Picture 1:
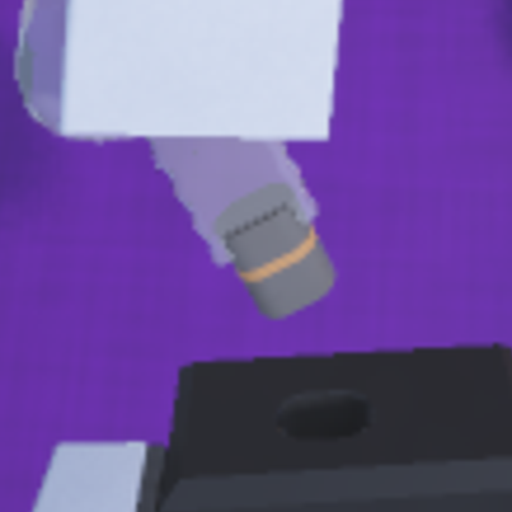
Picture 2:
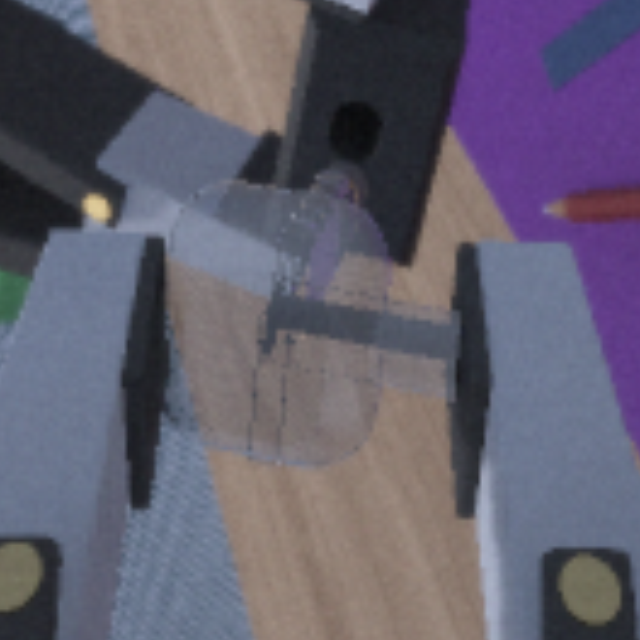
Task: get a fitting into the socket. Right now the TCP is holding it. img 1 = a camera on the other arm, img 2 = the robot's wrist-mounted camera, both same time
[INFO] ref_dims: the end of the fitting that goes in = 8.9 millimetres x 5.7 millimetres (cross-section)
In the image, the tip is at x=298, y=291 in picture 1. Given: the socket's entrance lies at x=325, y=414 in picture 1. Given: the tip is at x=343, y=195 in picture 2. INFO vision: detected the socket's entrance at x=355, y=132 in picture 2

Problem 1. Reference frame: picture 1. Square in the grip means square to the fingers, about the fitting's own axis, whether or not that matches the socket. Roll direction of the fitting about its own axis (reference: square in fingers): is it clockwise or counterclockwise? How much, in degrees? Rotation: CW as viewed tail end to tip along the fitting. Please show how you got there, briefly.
Across its tip, its midline runs from x=262, y=309 to x=333, y=273
Square in the fingers, that would run from x=262, y=311 to x=333, y=271
So it's rolled about 3° clockwise
So: clockwise, 3 degrees
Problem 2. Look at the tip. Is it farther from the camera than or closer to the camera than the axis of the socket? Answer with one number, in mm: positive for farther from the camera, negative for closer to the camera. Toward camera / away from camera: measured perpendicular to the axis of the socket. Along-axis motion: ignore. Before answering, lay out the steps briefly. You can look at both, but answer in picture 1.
Picture 1: tip at x=298, y=291, socket at x=325, y=414
Picture 2: tip at x=343, y=195, socket at x=355, y=132
Let g be the gap along the axis, d the offset away from picture 1's camera, and s the offset to the right in picture 1
s ≈ -2.5 mm
In picture 1 it looks 11.9 mm out along the axis: 0.79 g + 0.62 d + 0.01 s = 11.9
In picture 2 it looks -0.1 mm across the axis (right is positive): 1.0 d - 0.02 s = -0.1
Solving: g = 15.2 mm, d = -0.2 mm
So: -0.2
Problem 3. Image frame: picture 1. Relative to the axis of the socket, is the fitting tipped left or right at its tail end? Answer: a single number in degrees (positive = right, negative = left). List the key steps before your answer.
Tip at x=298, y=291
10 mm back along its center line: x=259, y=221
If it were straight, that would be at x=294, y=205
The difference has a component of 35.6 px left
At about 9.77 px/mm, that's 35.6 / 9.77 = 3.6 mm
Its tail end leans asin(3.6 / 10) = 21° that way, so its tip points right
So: -21
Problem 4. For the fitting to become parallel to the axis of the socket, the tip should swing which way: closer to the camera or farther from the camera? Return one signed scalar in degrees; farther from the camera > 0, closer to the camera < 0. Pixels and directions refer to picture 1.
-9
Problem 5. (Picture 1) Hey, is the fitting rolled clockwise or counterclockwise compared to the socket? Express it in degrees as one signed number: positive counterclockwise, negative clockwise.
9
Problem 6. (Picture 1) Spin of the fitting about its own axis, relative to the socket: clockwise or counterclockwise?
counterclockwise
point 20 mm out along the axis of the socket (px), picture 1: x=320, y=248
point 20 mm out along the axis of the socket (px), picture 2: x=336, y=239
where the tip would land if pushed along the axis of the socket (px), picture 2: x=358, y=118
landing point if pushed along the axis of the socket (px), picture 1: x=302, y=416
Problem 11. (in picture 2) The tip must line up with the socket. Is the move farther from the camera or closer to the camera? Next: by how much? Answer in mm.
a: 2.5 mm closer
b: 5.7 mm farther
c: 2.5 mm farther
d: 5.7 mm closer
c
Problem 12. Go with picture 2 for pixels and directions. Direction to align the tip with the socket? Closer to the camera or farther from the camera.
farther
